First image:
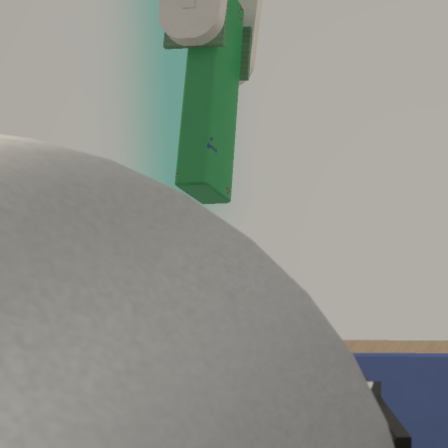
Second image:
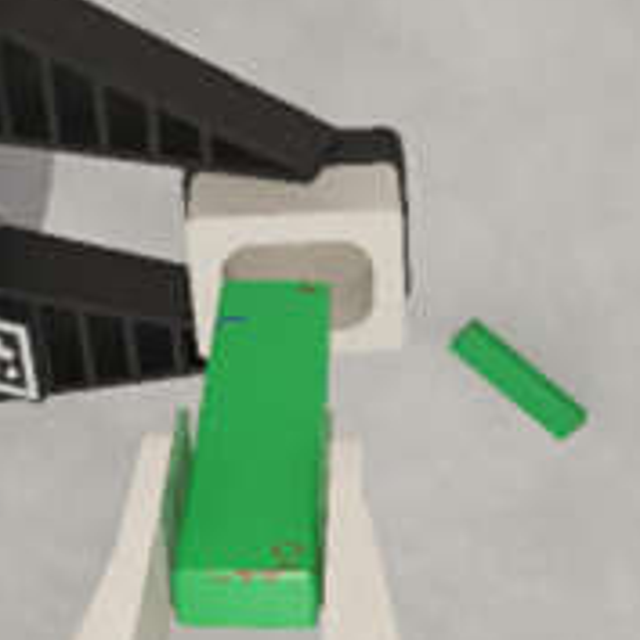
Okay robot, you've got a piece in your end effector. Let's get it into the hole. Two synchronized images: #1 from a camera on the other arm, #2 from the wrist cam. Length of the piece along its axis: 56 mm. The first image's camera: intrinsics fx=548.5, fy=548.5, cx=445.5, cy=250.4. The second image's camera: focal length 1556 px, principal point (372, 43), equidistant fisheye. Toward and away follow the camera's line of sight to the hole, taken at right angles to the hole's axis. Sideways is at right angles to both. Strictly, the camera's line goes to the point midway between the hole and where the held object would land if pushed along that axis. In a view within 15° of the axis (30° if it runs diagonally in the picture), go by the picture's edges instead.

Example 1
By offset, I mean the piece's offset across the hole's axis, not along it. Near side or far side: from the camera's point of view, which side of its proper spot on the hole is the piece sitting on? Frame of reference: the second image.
Near side

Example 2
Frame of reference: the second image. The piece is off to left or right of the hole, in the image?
Left

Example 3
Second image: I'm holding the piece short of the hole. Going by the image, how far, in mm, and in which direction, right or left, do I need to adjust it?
3 mm, right

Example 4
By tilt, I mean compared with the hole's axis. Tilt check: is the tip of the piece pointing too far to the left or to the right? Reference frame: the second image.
right

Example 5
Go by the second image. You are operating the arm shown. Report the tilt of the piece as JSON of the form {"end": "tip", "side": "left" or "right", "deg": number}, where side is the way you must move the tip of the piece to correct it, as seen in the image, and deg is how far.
{"end": "tip", "side": "left", "deg": 2.7}
